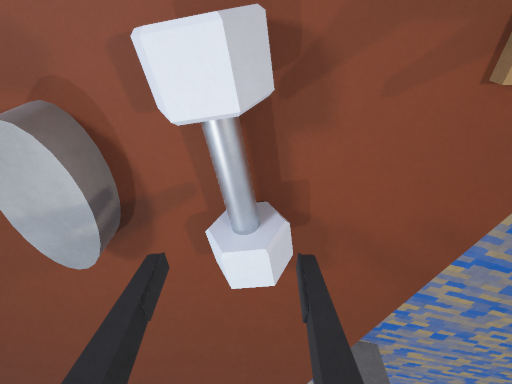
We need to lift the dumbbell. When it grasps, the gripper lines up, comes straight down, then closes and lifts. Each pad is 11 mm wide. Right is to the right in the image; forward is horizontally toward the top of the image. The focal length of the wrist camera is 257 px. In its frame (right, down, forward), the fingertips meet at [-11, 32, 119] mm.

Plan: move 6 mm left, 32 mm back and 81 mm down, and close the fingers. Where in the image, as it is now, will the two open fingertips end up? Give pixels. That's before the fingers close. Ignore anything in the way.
[198, 204] and [274, 204]

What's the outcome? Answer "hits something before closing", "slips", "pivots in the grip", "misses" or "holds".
pivots in the grip
